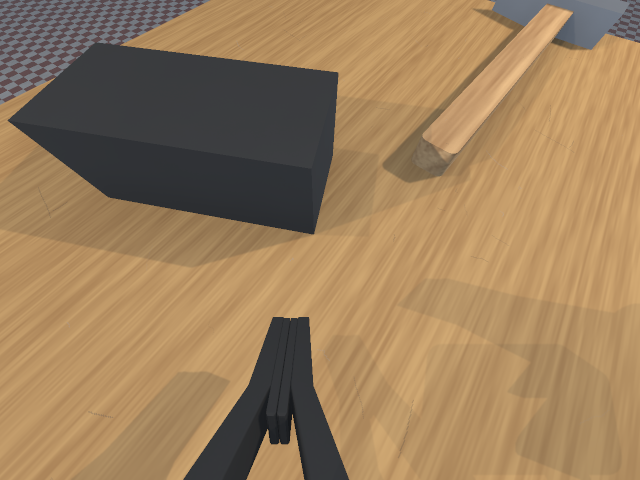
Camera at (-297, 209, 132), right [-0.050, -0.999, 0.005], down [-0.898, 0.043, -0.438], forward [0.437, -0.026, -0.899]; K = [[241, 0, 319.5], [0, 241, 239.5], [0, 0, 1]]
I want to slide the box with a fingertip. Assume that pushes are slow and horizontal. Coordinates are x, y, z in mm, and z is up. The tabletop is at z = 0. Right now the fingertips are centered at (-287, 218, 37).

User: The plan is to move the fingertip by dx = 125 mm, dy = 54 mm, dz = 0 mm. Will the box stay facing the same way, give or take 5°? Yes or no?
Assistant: No

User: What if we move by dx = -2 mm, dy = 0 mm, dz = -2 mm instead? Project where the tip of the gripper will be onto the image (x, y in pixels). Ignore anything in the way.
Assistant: (292, 335)
